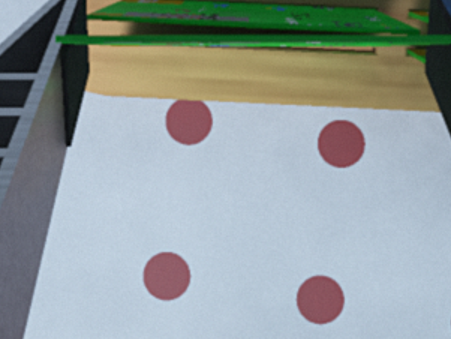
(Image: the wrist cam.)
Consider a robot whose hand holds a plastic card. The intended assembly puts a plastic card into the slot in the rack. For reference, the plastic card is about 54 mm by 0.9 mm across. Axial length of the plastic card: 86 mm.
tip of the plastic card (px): (247, 44)
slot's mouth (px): (248, 44)
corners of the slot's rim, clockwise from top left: (126, 35), (370, 47), (370, 53), (126, 41)
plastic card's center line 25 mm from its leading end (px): (251, 43)
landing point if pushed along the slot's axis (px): (247, 44)

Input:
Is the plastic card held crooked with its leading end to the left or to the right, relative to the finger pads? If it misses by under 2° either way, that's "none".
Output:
none

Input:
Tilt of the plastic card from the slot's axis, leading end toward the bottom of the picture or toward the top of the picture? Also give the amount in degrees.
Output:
6° down

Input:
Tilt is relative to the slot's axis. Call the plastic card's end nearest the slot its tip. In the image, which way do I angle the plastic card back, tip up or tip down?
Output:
Tip up

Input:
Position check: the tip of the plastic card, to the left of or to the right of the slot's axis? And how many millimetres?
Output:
0.1 mm left

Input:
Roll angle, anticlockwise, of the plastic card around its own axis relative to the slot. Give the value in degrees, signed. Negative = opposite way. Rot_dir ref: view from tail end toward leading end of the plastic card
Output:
3

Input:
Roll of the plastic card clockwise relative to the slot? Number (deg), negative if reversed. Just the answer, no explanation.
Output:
-3

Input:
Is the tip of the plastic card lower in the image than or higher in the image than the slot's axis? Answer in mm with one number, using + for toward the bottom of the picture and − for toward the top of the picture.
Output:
0.0

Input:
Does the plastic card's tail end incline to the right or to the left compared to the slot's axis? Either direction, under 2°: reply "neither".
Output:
neither

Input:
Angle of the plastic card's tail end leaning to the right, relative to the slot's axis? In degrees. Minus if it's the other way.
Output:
1
